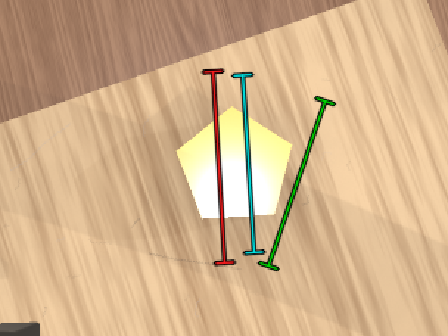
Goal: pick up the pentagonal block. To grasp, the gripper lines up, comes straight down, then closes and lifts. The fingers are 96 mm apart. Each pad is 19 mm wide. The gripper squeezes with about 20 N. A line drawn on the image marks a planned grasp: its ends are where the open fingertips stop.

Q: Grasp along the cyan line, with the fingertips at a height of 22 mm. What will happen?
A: It's held firmly, and lifts cleanly.
